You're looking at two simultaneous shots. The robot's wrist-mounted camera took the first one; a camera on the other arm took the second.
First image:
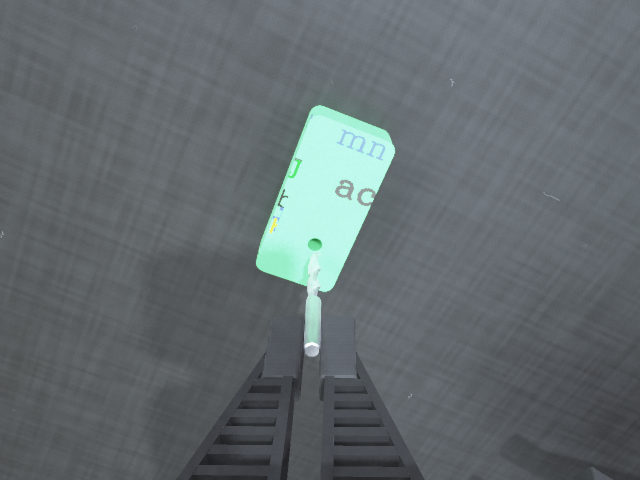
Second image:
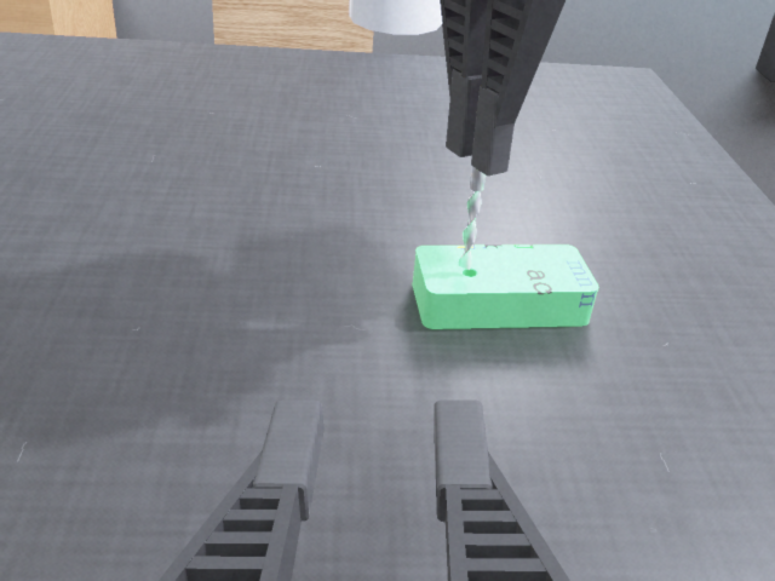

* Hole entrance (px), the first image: [314, 245]
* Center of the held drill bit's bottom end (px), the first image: [315, 256]
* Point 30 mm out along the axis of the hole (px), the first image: [313, 285]
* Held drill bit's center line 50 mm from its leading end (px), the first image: [312, 333]
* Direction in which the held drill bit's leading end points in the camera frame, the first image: [0.01, -0.43, 0.90]
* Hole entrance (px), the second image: [469, 272]
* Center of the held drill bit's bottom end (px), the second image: [464, 266]
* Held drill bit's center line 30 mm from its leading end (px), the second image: [475, 194]
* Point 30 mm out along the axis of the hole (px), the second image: [480, 201]
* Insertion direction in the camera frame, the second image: [-0.07, 0.81, 0.58]
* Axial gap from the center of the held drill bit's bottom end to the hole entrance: 3.4 mm
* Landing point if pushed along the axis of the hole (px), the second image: [463, 274]
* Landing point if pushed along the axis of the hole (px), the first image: [315, 252]
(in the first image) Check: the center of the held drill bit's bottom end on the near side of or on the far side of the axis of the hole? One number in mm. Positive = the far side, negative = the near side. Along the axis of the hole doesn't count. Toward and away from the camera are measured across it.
+2.9
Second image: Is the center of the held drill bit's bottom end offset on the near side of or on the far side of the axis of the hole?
Near side
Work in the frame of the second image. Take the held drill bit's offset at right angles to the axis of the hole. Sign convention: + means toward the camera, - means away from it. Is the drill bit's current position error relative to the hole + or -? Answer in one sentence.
The error is +.
